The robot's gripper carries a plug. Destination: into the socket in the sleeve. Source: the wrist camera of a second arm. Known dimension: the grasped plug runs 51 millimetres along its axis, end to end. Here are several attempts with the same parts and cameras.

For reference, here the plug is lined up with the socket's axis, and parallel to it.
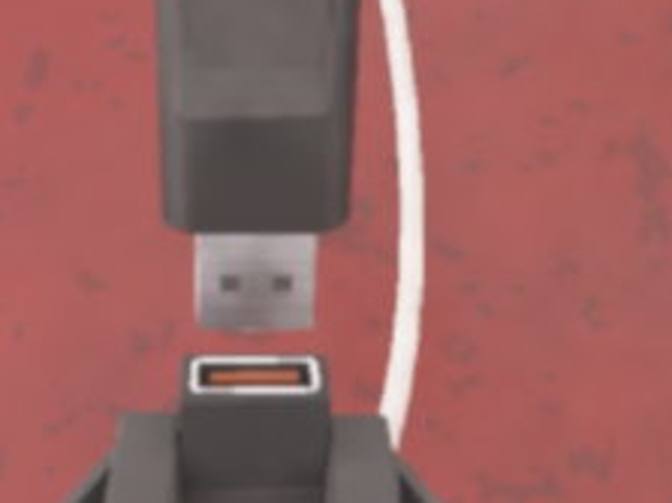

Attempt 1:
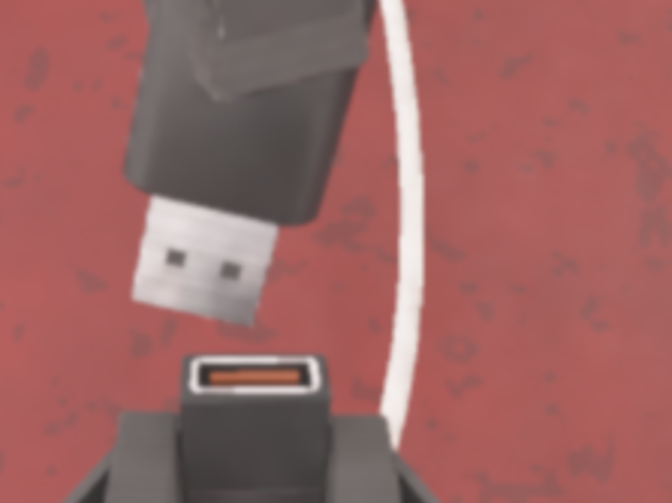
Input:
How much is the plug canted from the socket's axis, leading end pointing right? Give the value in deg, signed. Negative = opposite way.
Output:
-12
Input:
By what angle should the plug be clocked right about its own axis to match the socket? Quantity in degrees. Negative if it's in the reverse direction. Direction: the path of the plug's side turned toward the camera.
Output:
+6
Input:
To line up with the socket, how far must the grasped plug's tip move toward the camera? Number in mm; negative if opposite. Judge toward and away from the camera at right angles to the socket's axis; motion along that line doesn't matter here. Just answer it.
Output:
-5.1
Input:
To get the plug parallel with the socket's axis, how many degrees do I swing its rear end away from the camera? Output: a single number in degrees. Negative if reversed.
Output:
-1
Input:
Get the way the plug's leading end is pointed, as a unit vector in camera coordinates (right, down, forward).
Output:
[-0.22, 0.87, 0.44]
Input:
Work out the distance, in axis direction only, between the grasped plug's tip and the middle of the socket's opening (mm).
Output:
12.5 mm

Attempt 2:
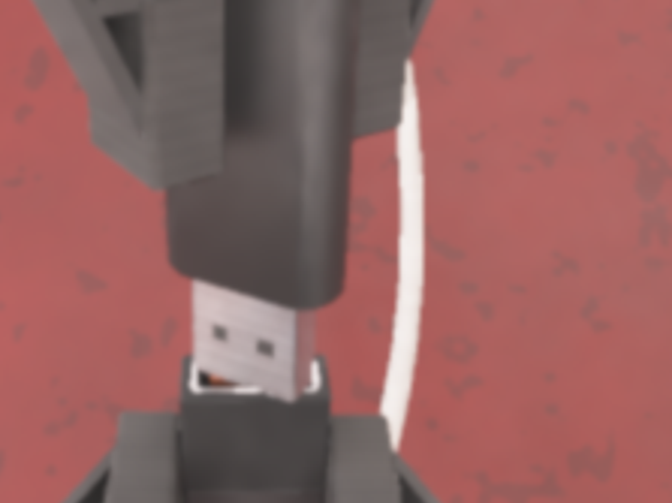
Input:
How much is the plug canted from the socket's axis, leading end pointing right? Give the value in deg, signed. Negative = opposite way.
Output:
0
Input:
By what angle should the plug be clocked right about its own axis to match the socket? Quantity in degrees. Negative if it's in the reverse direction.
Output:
+32
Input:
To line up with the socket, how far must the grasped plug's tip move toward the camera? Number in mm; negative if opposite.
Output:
-3.5
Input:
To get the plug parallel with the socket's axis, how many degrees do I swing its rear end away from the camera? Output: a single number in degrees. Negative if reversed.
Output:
0
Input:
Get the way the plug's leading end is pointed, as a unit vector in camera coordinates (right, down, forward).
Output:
[0.00, 0.88, 0.47]
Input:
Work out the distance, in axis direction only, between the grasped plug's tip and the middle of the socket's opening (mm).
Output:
2.5 mm

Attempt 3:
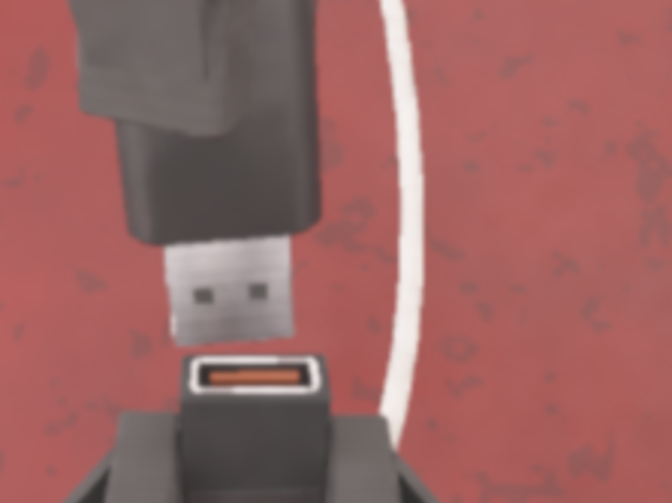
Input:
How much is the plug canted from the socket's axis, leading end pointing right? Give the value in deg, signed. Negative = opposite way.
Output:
+4
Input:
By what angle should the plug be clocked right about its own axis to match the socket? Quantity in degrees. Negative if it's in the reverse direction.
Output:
-2
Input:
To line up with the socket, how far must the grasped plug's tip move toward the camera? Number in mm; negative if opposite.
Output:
-4.2
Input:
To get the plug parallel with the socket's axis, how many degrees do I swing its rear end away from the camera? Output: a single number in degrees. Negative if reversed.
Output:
-2
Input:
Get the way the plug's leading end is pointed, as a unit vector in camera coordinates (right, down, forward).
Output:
[0.07, 0.90, 0.44]
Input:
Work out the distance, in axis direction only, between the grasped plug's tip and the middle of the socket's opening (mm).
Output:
8.5 mm
